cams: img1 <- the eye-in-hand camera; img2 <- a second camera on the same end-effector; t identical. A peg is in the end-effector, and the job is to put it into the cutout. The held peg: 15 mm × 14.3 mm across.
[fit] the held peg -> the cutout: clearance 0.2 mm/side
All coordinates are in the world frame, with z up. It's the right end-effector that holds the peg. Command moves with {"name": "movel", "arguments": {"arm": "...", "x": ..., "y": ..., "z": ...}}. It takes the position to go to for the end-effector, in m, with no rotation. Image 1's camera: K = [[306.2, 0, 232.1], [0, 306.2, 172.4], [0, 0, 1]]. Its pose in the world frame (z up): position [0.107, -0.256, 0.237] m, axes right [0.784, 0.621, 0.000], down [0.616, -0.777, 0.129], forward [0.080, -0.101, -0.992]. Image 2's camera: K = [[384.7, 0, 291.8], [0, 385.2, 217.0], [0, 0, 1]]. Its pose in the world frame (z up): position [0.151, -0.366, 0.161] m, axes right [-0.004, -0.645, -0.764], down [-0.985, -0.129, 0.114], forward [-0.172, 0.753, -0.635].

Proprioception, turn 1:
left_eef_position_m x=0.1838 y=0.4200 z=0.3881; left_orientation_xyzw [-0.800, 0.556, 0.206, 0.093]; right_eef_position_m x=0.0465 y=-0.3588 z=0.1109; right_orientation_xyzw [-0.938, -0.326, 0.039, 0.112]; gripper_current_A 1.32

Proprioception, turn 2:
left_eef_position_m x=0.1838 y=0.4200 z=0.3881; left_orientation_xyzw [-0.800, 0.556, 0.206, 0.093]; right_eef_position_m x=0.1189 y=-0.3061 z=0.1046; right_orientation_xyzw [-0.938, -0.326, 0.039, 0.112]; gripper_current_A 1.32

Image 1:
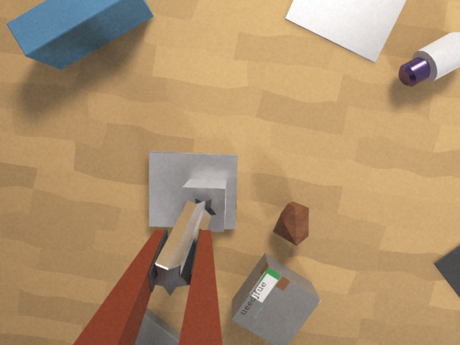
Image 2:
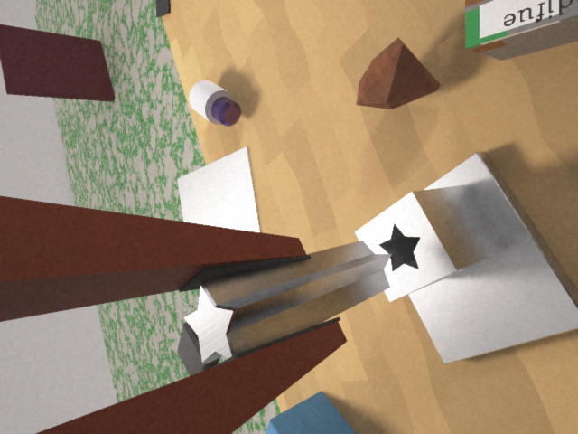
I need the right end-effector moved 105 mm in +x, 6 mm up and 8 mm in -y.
{"name": "movel", "arguments": {"arm": "right", "x": 0.2239, "y": -0.3141, "z": 0.1106}}
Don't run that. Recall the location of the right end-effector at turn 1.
x=0.0465 y=-0.3588 z=0.1109
